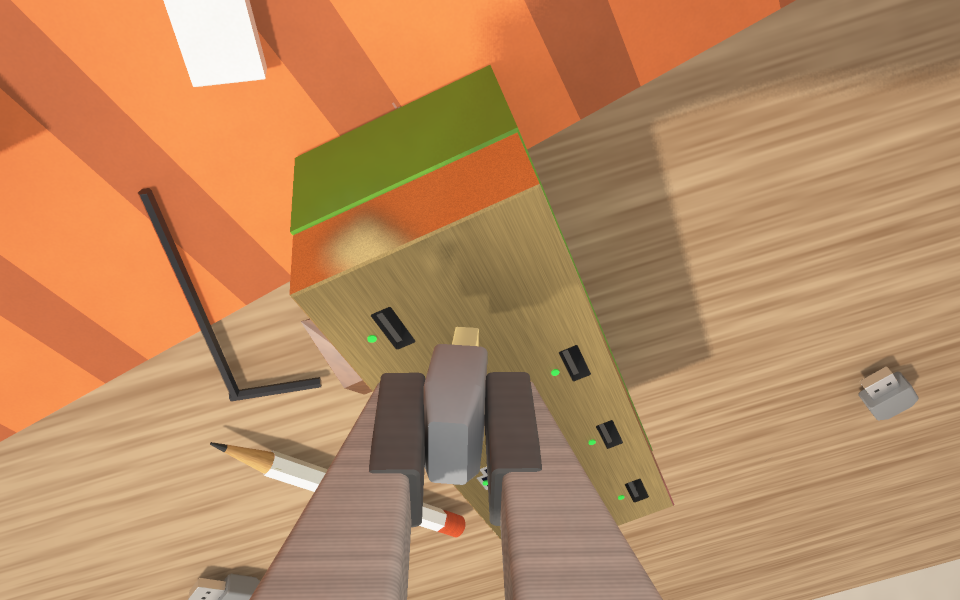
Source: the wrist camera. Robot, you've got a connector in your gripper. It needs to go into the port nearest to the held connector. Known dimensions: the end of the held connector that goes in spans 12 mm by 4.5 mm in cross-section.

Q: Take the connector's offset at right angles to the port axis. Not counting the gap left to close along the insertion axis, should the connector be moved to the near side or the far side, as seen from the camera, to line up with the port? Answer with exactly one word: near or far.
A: far
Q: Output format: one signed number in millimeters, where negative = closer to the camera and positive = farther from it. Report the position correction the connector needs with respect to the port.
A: 4.7
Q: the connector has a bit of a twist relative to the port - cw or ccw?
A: cw
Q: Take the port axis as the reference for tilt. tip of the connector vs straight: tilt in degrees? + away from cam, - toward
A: +16°
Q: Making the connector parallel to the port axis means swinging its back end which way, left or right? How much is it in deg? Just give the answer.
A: Right, 13°
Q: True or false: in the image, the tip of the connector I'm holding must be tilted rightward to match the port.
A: False
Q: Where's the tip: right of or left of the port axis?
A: Right
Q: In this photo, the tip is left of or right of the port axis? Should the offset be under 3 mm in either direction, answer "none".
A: Right
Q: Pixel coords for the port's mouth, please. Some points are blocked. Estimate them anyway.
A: (393, 328)
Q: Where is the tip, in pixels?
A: (466, 353)
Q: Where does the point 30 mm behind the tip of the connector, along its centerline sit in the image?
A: (448, 453)
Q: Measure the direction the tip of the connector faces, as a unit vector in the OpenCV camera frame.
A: [0.08, -0.46, 0.89]
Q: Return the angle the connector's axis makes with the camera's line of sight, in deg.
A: 32°
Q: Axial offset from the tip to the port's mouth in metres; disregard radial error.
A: 0.0150 m
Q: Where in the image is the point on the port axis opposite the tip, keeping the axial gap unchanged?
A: (399, 380)
